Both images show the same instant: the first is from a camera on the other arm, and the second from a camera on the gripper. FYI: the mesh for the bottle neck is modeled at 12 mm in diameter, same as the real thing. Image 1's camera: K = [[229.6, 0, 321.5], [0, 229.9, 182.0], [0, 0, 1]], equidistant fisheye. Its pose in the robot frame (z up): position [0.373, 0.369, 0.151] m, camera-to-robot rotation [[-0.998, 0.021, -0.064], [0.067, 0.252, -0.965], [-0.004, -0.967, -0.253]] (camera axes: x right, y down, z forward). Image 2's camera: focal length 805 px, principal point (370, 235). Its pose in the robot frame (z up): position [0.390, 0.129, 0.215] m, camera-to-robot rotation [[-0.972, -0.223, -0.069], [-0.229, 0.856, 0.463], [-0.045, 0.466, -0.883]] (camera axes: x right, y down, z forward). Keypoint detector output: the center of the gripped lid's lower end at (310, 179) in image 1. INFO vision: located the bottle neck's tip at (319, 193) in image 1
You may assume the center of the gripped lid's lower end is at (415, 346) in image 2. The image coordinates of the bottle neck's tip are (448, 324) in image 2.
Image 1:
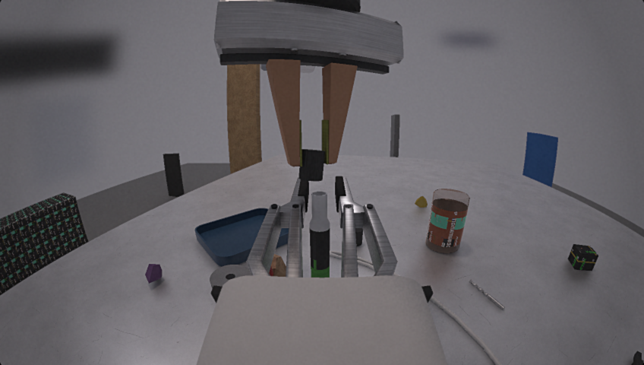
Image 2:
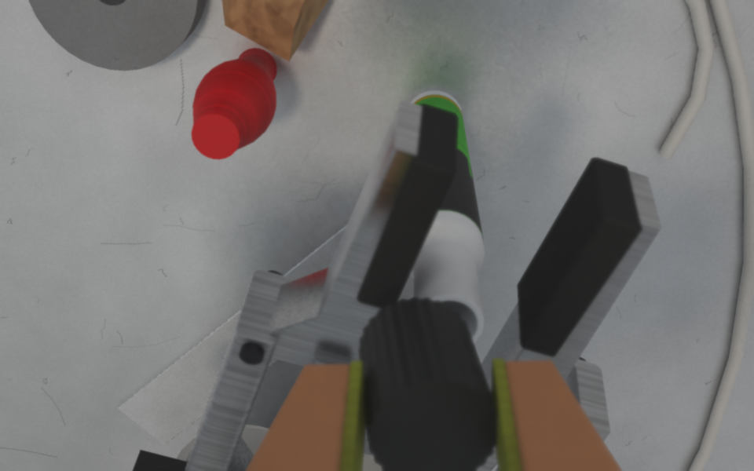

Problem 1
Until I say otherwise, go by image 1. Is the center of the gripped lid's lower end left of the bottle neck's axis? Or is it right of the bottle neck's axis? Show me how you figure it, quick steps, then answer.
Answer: Leading end at (310, 179), bottle neck at (319, 193)
Gap along the axis ≈ 10.9 mm
Pushed straight on, it lands at (310, 193)
Its miss has a component of 8.6 px left
Scale that way ≈ 1.32 px/mm
Offset = 8.6 / 1.32 = 6.5 mm
Answer: Left
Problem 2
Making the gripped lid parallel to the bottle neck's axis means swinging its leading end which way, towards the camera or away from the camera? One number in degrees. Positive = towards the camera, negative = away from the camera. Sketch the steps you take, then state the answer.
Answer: If it were straight, the gripped lid would be seen about 76° from end-on
It's seen about 81° from end-on
Its tail end leans 81 - 76 = 5° away from the camera, so its leading end points towards the camera
Answer: -5
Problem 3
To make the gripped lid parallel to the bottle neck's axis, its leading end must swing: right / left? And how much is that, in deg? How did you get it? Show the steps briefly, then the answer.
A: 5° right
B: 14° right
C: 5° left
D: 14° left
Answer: Leading end at (310, 179)
20 mm back along its center line: (312, 152)
If it were straight, that would be at (310, 152)
The difference has a component of 2.6 px right
At about 1.36 px/mm, that's 2.6 / 1.36 = 1.9 mm
Its tail end leans asin(1.9 / 20) = 5° that way, so its leading end points left
Answer: A
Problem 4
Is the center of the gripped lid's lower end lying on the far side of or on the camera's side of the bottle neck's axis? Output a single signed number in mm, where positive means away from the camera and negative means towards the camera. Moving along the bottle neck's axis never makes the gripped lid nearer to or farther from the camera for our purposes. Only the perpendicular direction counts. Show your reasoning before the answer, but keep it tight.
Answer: Image 1: leading end at (310, 179), bottle neck at (319, 193)
Image 2: leading end at (415, 346), bottle neck at (448, 324)
Let g be the gap along the axis, d the offset away from image 1's camera, and s the offset to the right in image 1
s ≈ -6.6 mm
In image 1 it looks 10.8 mm out along the axis: 0.95 g + 0.3 d + 0.01 s = 10.8
In image 2 it looks 3.1 mm out along the axis: 0.56 g - 0.77 d + 0.3 s = 3.1
Solving: g = 11.0 mm, d = 1.4 mm
Answer: 1.4
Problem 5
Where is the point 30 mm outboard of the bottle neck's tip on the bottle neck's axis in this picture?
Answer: (319, 153)
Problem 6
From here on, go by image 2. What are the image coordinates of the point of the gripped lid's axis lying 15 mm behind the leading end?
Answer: (427, 403)
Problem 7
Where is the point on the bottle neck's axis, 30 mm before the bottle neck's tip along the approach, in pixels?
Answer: (457, 445)
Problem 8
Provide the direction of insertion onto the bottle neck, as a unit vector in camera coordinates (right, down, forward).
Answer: [0.04, -0.47, 0.88]
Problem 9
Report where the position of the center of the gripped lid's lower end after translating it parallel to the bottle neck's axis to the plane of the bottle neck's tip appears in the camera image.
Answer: (414, 308)
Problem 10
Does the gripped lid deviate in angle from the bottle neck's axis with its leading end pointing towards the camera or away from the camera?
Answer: Away
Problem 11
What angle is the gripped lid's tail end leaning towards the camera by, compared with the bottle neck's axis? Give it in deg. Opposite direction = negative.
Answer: 3
